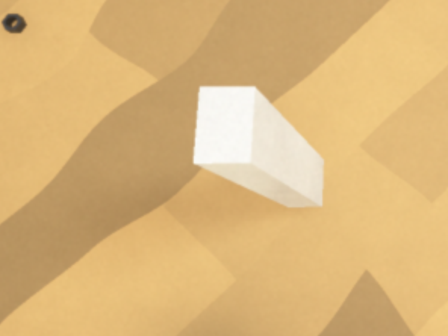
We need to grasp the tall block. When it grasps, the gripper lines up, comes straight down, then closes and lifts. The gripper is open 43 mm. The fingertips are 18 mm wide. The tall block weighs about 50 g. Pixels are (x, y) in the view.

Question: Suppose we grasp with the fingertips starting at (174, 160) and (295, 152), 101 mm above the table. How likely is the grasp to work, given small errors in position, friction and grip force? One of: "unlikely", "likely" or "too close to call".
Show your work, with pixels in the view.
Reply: Way in: clear.
The fingers overlap it by 24 mm from their tips.
Width at the pads: 18 mm
Once gripped, the pads press on it head-on.
Weight: about 50 g
Center of mass: (275, 161), 7 mm horizontally from the middle of where it's gripped
The pads can hold that.
Answer: likely
